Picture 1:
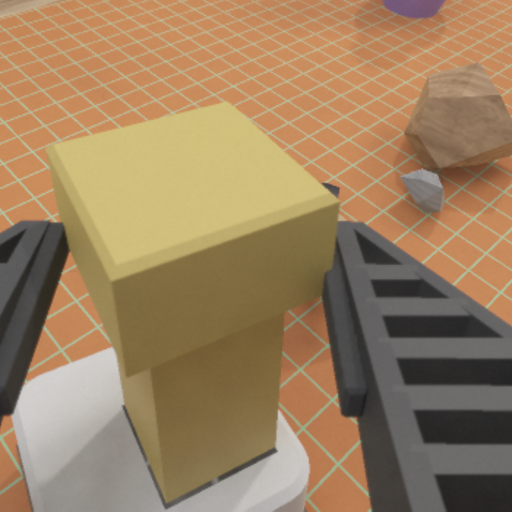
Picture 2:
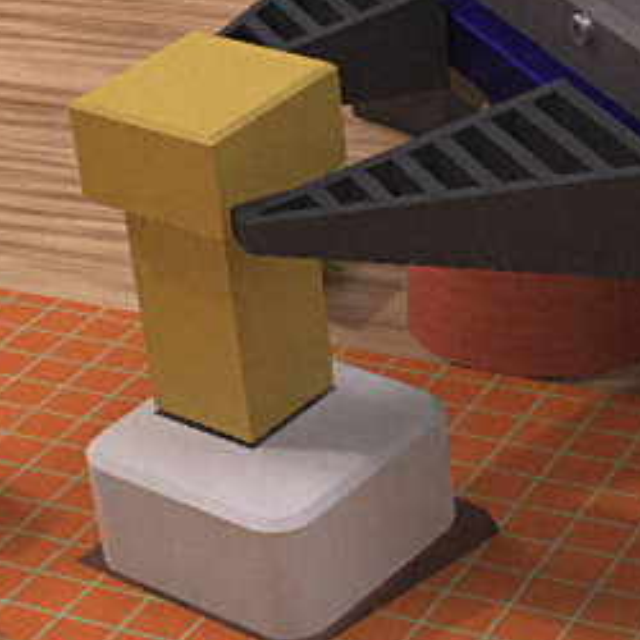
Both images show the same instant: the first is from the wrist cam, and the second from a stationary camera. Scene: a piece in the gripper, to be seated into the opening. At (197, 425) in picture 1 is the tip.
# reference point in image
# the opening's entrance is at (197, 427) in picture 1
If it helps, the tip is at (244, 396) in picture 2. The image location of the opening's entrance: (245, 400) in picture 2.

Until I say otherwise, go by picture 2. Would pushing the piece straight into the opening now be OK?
Yes. It's lined up and straight, so guide it straight in.
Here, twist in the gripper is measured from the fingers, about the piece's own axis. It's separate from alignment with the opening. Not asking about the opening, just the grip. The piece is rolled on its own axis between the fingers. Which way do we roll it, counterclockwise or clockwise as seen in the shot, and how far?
Clockwise, 28°
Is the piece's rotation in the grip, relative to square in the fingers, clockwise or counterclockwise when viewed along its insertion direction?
Counterclockwise
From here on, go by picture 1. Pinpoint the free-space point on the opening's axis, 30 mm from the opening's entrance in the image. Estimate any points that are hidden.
(192, 313)
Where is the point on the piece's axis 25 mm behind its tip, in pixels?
(192, 332)
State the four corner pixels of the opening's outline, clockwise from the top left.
(121, 405), (222, 362), (278, 451), (165, 510)
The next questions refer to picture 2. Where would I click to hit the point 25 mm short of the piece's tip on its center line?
(226, 262)
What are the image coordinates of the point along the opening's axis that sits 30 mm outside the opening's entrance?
(222, 237)
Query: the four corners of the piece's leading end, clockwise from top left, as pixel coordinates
(159, 408), (238, 353), (330, 385), (251, 443)
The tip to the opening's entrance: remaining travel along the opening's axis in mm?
1 mm
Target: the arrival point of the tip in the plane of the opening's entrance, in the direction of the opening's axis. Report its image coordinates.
(245, 399)
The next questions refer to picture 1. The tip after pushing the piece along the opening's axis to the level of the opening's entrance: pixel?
(197, 427)
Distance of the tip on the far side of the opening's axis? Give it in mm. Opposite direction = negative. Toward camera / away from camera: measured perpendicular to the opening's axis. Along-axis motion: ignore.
0
